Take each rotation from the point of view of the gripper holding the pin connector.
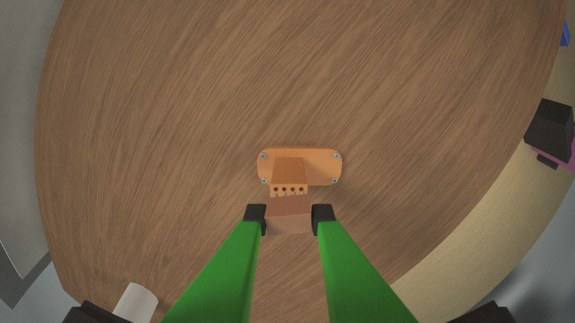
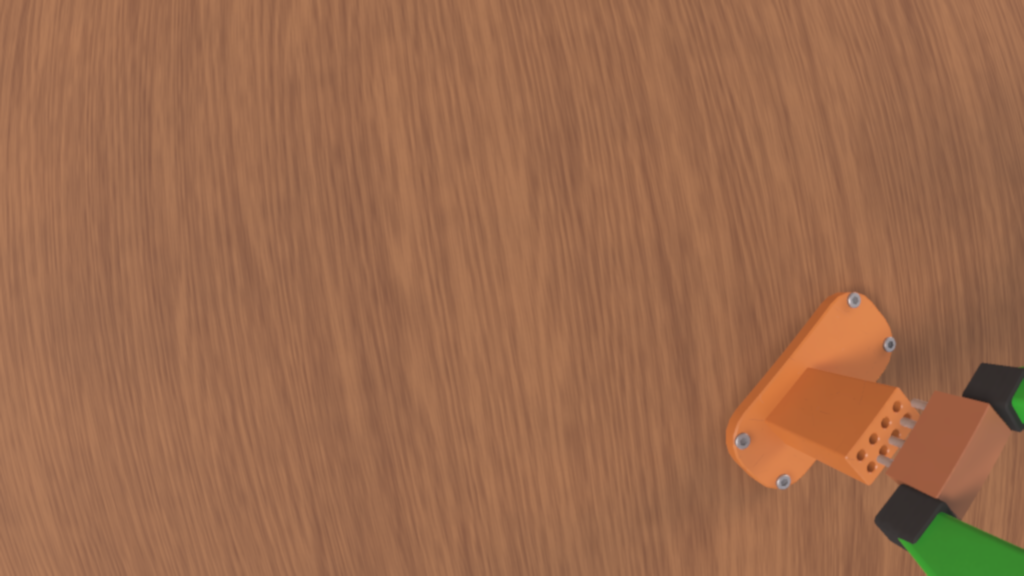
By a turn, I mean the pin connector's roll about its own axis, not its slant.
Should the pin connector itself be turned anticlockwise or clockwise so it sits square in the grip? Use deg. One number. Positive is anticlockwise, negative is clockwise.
-7
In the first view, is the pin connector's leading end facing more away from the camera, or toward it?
Away
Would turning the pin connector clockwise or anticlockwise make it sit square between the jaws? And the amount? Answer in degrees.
Clockwise, 7°
